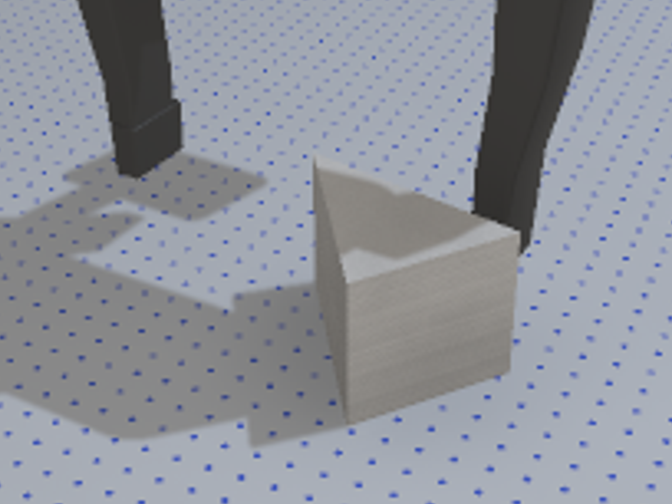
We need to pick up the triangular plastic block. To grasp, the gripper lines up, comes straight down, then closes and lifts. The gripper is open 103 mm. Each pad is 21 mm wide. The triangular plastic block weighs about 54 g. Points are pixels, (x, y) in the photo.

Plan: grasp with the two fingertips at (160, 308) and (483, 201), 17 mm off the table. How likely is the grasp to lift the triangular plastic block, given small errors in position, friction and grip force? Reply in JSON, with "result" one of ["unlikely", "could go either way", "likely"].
{"result": "likely"}
